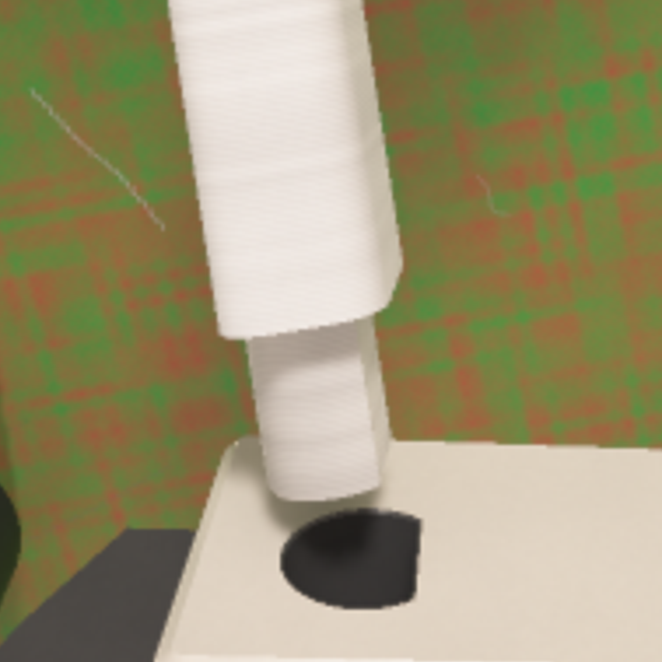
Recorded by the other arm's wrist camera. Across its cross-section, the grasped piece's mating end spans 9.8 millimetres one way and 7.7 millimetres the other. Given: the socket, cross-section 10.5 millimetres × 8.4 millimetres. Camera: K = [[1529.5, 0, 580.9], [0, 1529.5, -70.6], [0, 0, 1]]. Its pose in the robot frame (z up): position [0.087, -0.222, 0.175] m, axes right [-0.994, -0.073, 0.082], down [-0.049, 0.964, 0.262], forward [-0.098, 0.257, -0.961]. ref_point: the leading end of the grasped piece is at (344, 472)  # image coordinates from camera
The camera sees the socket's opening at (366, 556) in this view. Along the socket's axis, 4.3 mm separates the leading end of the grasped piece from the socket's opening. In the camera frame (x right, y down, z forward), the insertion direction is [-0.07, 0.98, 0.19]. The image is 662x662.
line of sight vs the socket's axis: 56.6 degrees

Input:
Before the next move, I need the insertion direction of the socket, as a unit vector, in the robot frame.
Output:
[0.00, 1.00, 0.07]
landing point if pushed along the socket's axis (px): (342, 531)
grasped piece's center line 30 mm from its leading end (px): (274, 20)

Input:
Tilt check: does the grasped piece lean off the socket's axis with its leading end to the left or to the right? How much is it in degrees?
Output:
right, 11.2 degrees

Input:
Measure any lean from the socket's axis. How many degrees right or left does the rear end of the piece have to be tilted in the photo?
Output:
11.2° right.

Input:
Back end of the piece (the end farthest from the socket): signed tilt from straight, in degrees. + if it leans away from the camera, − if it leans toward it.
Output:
12.4°

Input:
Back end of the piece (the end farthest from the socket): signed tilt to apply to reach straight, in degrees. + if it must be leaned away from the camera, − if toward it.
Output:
-12.4°
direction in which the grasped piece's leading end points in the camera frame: [0.15, 0.99, 0.00]

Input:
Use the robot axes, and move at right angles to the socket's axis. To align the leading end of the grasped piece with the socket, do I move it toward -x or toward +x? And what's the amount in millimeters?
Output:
-x, 1.7 mm

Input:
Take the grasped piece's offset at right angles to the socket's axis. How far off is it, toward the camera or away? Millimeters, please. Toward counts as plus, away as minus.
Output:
-2.8 mm

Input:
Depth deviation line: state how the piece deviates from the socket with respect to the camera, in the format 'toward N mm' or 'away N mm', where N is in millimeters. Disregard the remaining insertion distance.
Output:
away 2.8 mm
